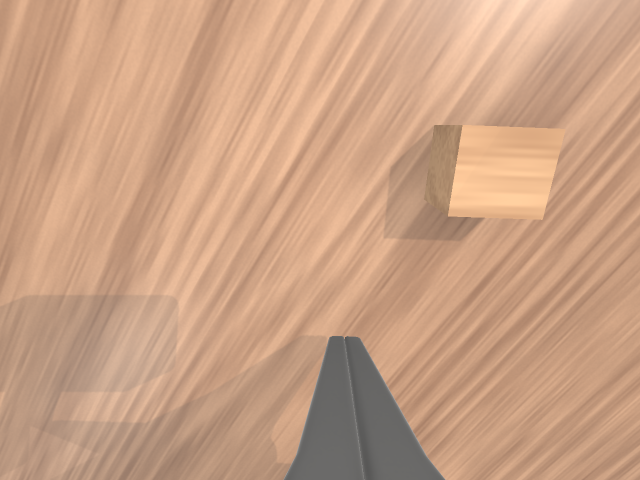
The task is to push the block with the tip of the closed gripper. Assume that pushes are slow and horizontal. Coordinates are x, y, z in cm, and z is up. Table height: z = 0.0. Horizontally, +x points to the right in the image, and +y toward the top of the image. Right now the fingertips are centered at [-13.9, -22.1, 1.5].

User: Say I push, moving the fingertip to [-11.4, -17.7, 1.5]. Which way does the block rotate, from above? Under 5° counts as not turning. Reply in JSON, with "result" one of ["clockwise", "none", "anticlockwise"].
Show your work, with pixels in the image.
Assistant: The push goes from [344, 342] to [445, 199].
In the image, it goes mostly up.
The center of mass is at [484, 169]. Projected to the push's height, it's at [493, 171].
The push's line passes left of the center of mass.
Pushing up, left of the center of mass, turns it clockwise.
Answer: {"result": "clockwise"}

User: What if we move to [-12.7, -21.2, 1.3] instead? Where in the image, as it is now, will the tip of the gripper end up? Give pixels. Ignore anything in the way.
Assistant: [384, 315]
